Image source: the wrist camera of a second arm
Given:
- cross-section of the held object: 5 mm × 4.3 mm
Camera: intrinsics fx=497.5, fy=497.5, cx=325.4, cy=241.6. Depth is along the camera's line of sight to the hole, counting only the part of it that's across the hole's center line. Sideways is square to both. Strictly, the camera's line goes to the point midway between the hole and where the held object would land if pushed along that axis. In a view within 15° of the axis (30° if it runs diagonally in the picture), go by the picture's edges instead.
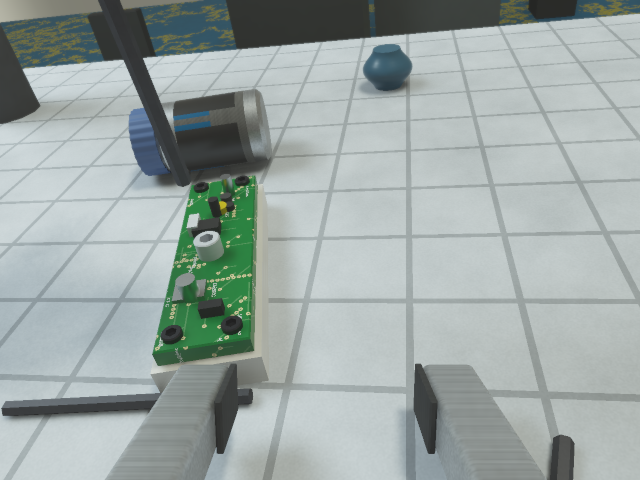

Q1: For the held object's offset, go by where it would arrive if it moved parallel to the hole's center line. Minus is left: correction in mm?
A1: 1 mm

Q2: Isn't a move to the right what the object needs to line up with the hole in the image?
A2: Yes

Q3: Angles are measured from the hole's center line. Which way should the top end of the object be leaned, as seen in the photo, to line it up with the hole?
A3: Right

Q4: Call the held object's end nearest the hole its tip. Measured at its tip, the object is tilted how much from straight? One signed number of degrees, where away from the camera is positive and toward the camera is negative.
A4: +3.9°

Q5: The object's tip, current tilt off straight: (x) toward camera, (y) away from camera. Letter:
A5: y

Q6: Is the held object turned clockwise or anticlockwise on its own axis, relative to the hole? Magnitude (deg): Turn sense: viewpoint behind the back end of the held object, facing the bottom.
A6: Can't tell exactly from this view: somewhere between 22.0° clockwise and 8.0° anticlockwise. A closer look or another angle would help.

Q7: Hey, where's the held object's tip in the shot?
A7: (184, 183)

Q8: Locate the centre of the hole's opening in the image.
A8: (206, 238)

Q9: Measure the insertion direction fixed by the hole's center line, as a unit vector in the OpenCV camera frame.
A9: [0.12, 0.79, 0.61]

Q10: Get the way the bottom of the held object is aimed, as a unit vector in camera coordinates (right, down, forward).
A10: [0.15, 0.73, 0.67]

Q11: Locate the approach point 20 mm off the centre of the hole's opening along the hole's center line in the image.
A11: (190, 190)

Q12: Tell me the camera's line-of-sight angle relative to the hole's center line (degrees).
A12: 56.3°

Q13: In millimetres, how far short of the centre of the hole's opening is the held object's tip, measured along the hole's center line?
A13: 23 mm

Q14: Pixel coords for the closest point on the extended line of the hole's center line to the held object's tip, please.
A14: (187, 182)

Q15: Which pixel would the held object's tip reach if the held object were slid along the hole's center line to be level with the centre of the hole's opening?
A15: (203, 238)
